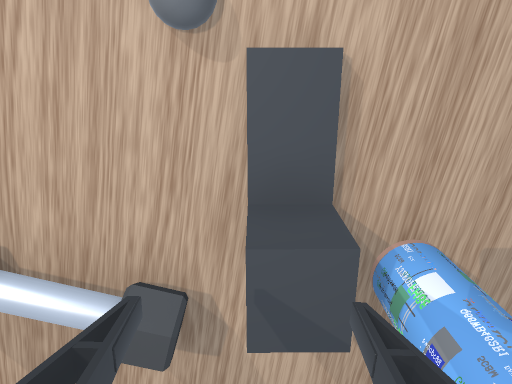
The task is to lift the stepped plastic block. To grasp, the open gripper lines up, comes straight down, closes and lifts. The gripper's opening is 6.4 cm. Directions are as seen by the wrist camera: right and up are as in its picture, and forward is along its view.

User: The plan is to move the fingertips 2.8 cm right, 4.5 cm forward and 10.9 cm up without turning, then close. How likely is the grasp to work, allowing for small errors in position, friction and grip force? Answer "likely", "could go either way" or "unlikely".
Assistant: unlikely

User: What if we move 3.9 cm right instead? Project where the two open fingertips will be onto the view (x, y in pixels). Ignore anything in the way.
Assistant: [269, 306] and [477, 312]

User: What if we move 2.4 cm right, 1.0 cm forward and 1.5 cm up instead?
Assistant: [222, 253] and [412, 258]
